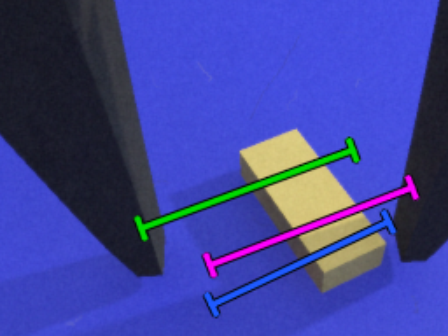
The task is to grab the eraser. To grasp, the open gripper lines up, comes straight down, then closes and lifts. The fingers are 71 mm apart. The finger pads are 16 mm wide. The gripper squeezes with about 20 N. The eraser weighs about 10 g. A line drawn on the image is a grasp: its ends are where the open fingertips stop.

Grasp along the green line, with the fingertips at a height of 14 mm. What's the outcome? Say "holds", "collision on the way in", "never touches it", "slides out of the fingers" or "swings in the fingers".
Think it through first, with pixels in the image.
Open fingertips: (141, 228) and (352, 150)
Way in: clear.
Between the pads: nothing. They close 2 mm short of it.
Answer: never touches it
